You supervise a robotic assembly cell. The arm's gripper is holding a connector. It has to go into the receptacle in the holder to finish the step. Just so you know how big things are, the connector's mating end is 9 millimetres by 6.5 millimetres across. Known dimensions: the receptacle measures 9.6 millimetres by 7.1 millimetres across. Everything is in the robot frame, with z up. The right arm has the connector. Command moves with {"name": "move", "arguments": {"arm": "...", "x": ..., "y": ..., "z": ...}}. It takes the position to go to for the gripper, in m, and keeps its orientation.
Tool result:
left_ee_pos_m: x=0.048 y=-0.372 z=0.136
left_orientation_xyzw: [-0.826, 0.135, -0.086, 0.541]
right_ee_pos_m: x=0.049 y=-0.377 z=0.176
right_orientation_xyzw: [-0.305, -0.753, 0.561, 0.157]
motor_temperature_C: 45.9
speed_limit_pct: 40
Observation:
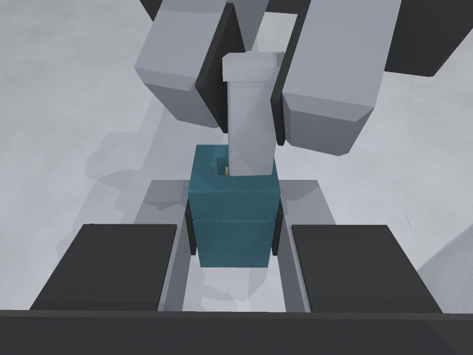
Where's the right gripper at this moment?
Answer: x=0.049 y=-0.377 z=0.176
